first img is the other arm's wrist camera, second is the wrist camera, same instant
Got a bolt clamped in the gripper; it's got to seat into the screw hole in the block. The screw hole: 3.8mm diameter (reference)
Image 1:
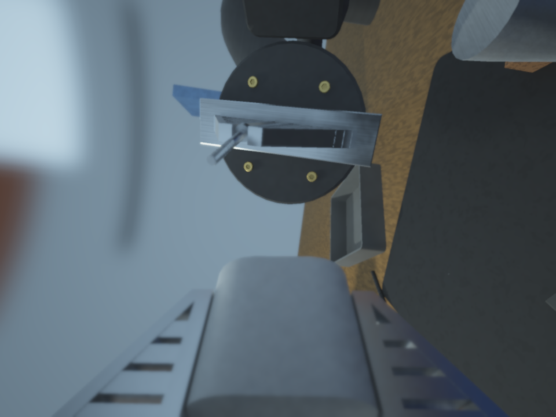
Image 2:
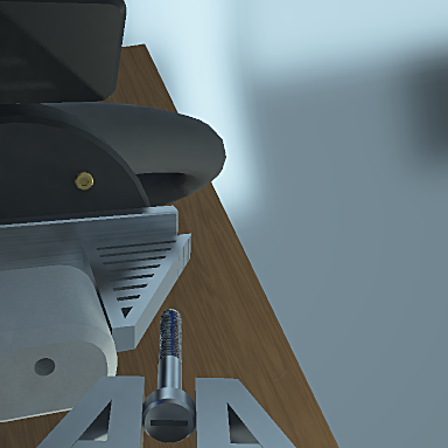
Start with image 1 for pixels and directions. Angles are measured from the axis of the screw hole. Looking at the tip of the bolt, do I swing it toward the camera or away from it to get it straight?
Toward
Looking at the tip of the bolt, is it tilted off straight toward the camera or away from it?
Away
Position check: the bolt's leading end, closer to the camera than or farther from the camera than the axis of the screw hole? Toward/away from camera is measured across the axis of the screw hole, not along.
closer
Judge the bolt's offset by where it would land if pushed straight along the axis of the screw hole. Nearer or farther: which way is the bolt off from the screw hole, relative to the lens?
Nearer
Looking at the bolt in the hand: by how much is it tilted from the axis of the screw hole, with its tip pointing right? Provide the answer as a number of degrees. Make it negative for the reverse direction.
-17
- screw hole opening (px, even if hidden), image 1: [276, 269]
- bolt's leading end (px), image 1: [211, 161]
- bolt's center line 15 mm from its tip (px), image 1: [236, 139]
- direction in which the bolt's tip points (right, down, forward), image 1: [-0.32, 0.58, -0.75]
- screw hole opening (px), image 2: [44, 367]
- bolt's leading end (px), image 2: [170, 317]
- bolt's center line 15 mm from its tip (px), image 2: [169, 381]
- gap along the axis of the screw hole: 20.2 mm
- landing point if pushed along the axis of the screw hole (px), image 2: [138, 261]
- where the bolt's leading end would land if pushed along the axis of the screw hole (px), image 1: [189, 206]
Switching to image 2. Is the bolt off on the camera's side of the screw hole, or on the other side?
the camera's side
